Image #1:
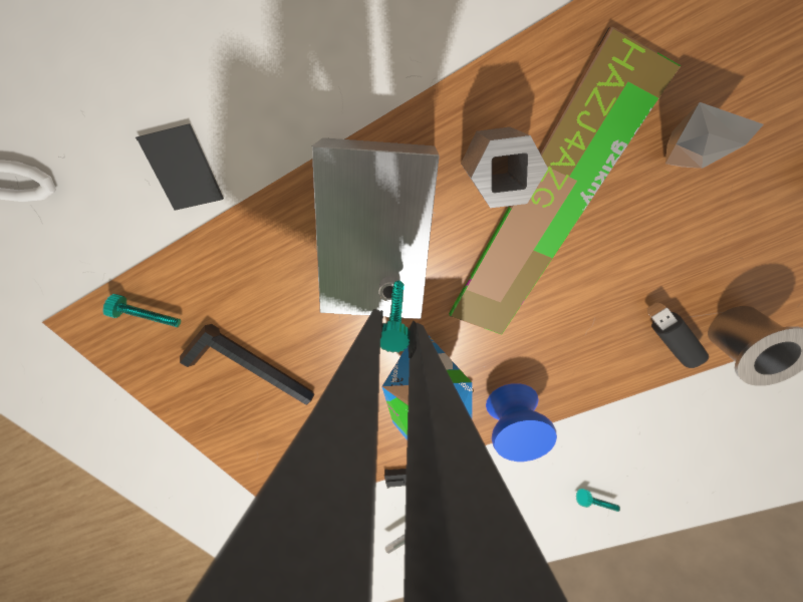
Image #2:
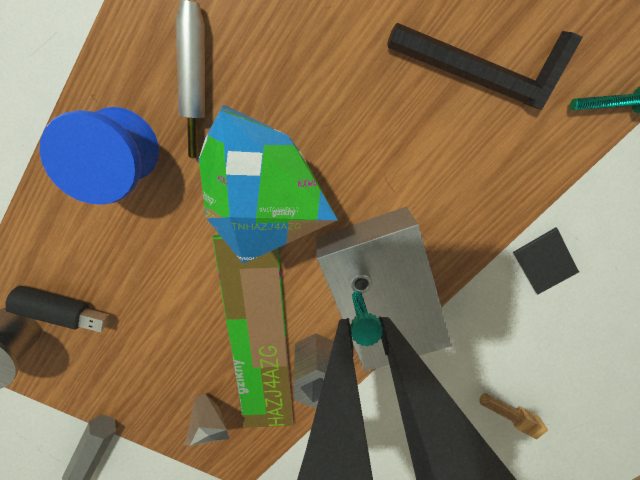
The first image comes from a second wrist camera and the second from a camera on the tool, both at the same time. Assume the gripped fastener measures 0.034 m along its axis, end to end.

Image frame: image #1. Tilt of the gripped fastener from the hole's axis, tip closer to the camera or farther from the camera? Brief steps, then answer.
Tip at (399,284)
30 mm back along its center line: (393,333)
If it were straight, that would be at (398,323)
The difference has a component of 11.0 px farther from the camera
At about 2.27 px/mm, that's 11.0 / 2.27 = 4.8 mm
Its tail end leans asin(4.8 / 30) = 9° that way, so its tip points closer to the camera
So: closer

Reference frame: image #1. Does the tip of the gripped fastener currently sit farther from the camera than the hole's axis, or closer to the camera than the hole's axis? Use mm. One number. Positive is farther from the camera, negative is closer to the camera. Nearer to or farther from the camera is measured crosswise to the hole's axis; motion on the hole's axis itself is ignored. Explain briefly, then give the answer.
Image #1: tip at (399,284), hole at (390,292)
Image #2: tip at (357,295), hole at (361,284)
Let g be the gap along the axis, d the offset away from image #1's camera, and s the offset to the right in image #1
s ≈ 3.7 mm
In image #1 it looks -3.7 mm out along the axis: 0.49 g + 0.87 d - 0.02 s = -3.7
In image #2 it looks 4.4 mm out along the axis: 0.54 g - 0.83 d + 0.12 s = 4.4
Solving: g = 0.5 mm, d = -4.4 mm
So: -4.4
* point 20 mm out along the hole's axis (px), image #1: (388,317)
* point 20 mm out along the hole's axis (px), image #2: (367,310)
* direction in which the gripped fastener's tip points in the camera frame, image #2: [-0.02, -0.27, 0.96]
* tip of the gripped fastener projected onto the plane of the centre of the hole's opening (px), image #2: (356,295)
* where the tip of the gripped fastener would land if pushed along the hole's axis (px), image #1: (399,284)

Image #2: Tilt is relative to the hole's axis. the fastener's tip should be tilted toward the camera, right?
yes

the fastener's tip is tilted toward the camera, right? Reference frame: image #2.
no

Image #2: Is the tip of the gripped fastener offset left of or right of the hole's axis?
left

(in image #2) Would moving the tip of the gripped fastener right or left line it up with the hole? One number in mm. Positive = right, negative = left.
3.0
